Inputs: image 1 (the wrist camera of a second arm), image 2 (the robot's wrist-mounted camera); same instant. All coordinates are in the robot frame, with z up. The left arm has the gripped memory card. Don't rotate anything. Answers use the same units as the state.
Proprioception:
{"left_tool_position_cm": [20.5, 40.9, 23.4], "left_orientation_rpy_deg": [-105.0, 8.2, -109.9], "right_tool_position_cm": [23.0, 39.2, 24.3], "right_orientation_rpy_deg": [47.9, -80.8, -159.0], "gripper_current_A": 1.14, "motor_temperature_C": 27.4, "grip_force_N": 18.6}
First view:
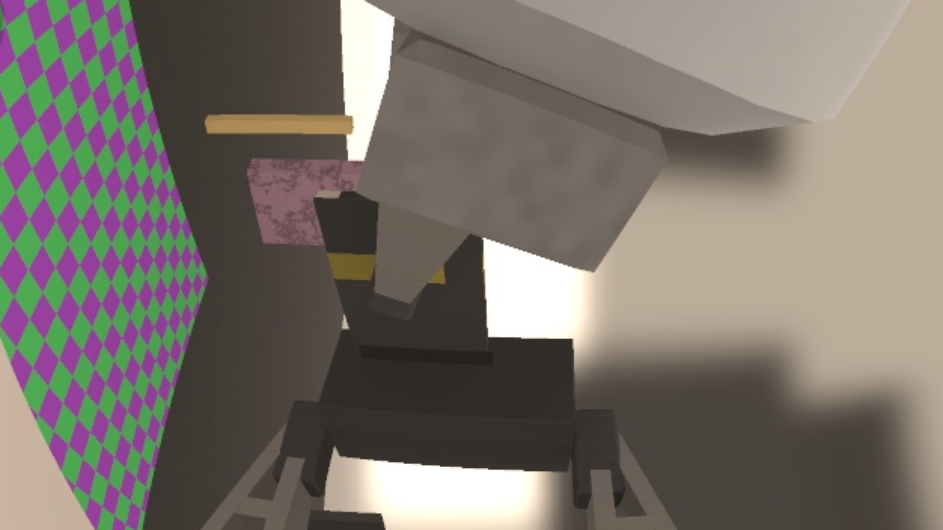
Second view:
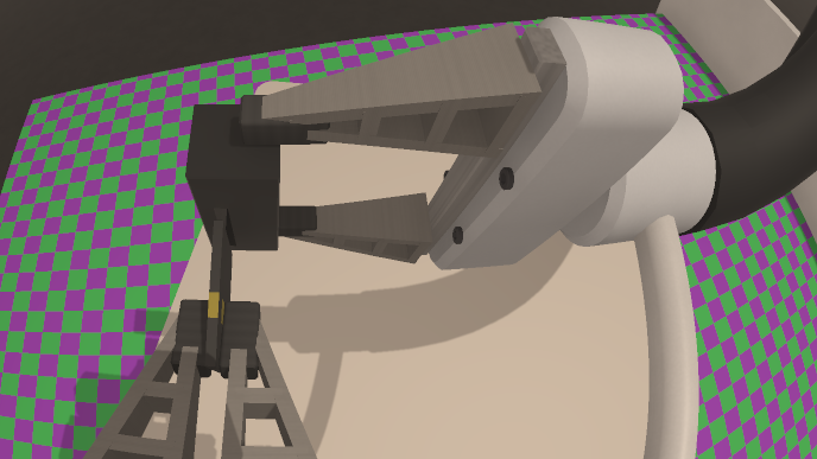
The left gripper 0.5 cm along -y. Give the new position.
[20.5, 40.4, 23.4]

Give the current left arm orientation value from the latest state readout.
[-105.0, 8.2, -109.9]
